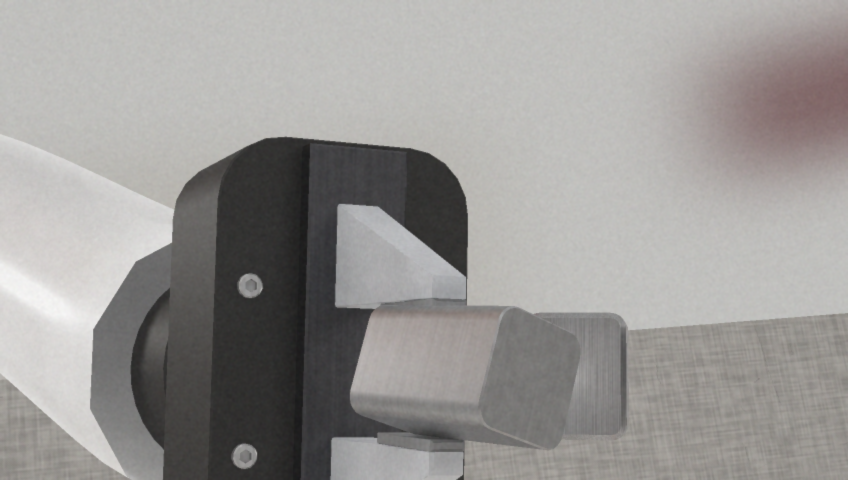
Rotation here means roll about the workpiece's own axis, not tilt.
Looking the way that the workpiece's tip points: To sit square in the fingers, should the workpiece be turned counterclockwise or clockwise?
clockwise

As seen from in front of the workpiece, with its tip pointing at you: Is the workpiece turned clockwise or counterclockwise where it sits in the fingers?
clockwise
